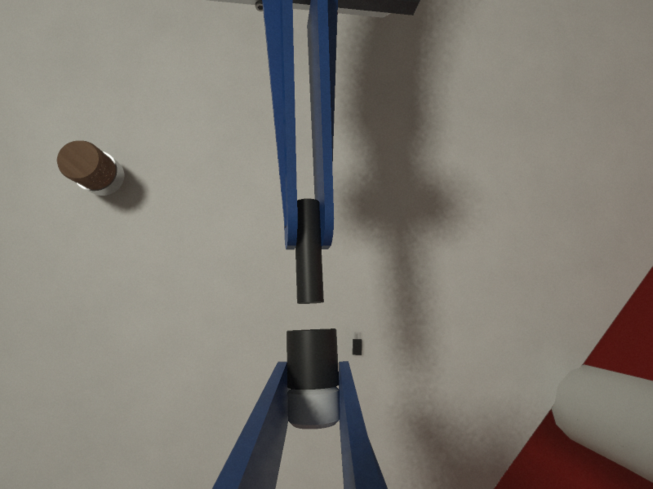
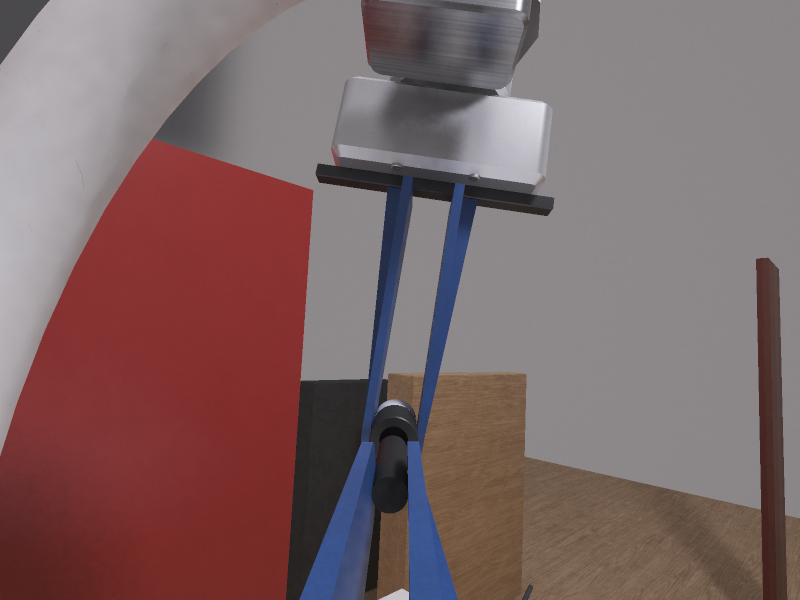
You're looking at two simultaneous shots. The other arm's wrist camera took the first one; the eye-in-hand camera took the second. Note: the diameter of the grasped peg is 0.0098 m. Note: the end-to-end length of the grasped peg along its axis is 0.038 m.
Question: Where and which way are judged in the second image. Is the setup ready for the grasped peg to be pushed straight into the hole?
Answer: Yes. It's lined up and straight, so slide it straight in.
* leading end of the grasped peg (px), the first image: (310, 302)
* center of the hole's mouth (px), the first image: (311, 329)
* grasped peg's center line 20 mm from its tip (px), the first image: (308, 248)
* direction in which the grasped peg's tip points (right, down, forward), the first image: [0.05, 0.98, -0.22]
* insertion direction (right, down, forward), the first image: [0.04, 0.97, -0.22]
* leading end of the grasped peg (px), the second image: (392, 449)
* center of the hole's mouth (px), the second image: (393, 441)
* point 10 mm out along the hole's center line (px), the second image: (392, 449)
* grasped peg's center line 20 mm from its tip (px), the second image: (391, 470)
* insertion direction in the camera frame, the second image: [0.01, 0.00, 1.00]
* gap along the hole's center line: 9.5 mm
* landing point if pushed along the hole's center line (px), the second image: (393, 441)
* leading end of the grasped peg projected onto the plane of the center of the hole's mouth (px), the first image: (311, 329)
